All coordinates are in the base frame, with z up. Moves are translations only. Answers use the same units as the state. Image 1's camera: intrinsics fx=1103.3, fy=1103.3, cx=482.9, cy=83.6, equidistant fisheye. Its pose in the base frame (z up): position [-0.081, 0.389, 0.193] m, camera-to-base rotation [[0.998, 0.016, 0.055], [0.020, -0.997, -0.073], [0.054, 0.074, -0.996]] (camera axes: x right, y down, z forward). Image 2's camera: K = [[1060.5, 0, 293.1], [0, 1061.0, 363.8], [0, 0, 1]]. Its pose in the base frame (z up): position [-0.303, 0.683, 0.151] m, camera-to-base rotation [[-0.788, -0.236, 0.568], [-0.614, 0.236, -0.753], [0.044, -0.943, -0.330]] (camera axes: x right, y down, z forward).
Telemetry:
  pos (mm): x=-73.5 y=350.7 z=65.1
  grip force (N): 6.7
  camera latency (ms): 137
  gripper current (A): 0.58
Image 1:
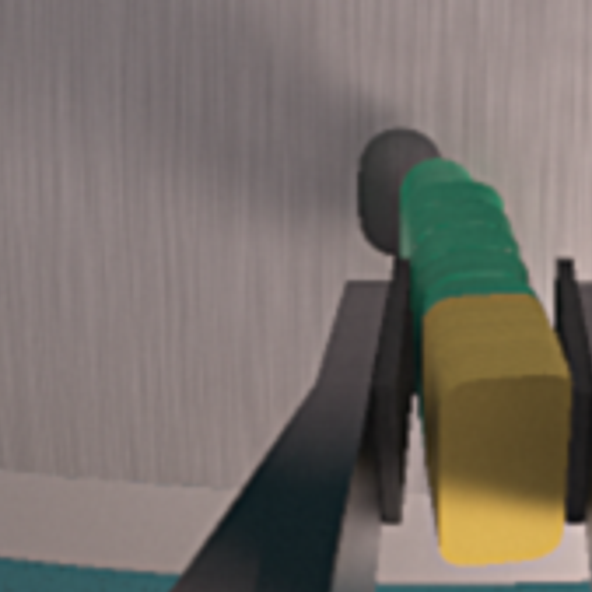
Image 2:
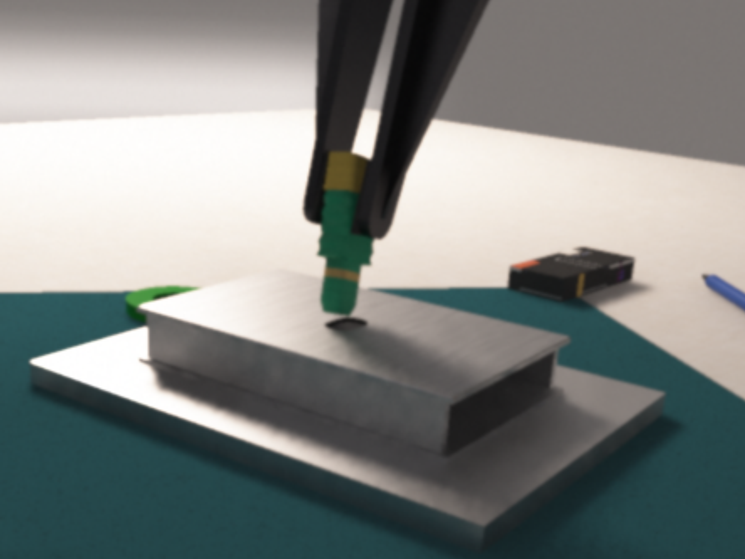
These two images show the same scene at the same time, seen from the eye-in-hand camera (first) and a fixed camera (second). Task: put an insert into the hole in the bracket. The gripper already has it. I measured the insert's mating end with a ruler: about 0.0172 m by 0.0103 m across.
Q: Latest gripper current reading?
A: 0.58 A

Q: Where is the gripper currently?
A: x=-73.5 y=350.7 z=65.1
